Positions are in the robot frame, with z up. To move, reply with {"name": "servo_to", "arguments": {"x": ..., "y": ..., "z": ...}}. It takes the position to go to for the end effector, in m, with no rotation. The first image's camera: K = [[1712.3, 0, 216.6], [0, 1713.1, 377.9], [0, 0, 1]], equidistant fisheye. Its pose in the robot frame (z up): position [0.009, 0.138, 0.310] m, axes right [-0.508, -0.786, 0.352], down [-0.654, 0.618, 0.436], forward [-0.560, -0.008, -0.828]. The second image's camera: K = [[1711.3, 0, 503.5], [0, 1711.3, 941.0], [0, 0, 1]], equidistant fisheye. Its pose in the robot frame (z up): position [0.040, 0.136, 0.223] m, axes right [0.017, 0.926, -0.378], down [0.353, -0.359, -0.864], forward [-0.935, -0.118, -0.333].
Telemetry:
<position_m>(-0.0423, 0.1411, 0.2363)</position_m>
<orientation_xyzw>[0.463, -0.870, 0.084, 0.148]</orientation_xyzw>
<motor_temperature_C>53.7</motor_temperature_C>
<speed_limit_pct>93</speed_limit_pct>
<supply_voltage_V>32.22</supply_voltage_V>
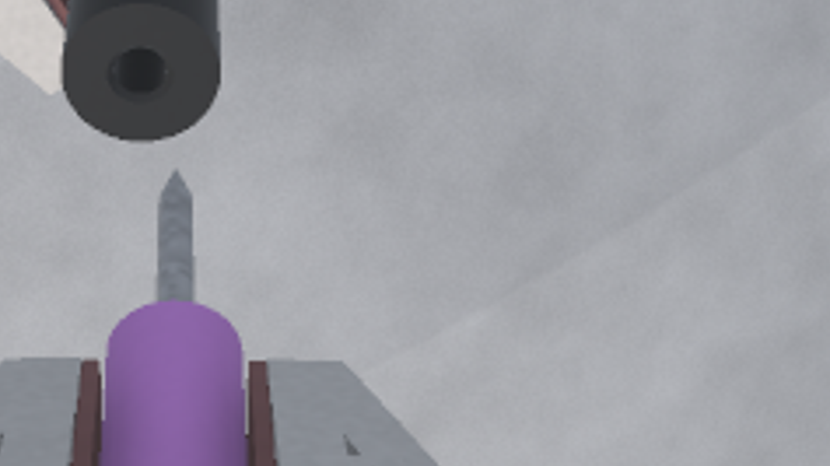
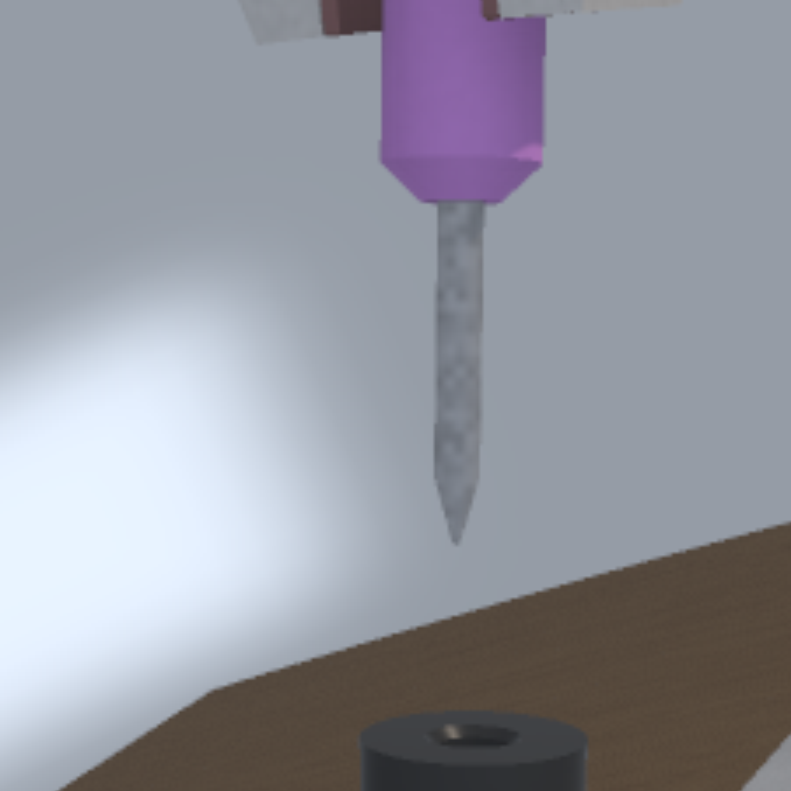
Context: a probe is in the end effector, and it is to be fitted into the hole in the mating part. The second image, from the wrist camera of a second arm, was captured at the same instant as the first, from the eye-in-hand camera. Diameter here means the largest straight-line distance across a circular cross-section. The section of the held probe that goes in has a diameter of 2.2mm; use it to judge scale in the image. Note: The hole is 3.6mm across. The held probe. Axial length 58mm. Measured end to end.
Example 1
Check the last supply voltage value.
32.22 V
